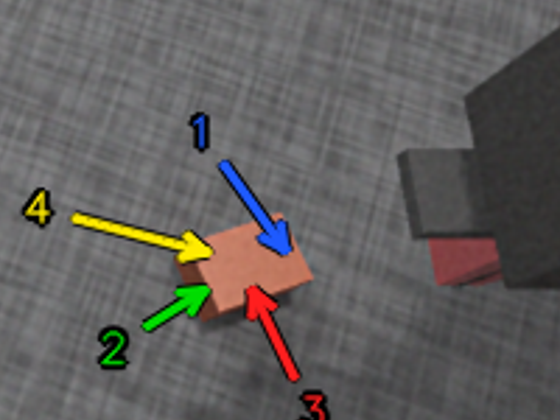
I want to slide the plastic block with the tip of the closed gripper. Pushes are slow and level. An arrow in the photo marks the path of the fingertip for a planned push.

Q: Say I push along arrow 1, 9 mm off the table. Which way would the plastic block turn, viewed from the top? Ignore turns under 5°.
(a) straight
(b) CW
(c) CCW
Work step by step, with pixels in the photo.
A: The push goes from (224, 165) to (284, 249).
In the photo, it goes mostly down.
The center of mass is at (240, 267).
The push's line passes right of the center of mass.
Pushing down, right of the center of mass, turns it clockwise.
Answer: b
